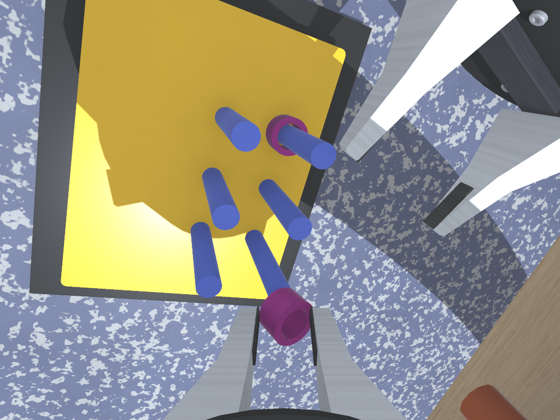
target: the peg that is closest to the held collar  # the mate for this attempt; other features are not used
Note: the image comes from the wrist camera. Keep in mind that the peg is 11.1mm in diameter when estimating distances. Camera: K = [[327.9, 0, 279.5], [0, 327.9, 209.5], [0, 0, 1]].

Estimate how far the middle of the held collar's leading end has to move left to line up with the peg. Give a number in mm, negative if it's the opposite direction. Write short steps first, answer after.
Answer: Leading end at (278, 307), peg at (279, 292)
Gap along the axis ≈ 9.4 mm
Pushed straight on, it lands at (273, 295)
Its miss has a component of 7.0 px left
Scale that way ≈ 2.18 px/mm
Offset = 7.0 / 2.18 = 3.2 mm
Answer: -3.2
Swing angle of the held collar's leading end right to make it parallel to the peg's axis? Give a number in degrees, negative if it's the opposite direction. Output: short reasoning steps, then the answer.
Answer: Leading end at (278, 307)
10 mm back along its center line: (292, 320)
If it were straight, that would be at (285, 323)
The difference has a component of 7.0 px right
At about 2.45 px/mm, that's 7.0 / 2.45 = 2.9 mm
Its back end leans asin(2.9 / 10) = 17° that way, so its leading end points left
Answer: 17
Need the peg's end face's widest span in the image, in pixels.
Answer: 24 px
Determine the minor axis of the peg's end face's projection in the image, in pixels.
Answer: 19 px
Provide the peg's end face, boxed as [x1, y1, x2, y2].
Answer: [268, 282, 290, 302]
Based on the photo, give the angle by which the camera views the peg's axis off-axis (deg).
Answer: 40°
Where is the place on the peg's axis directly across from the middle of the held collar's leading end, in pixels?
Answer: (285, 305)
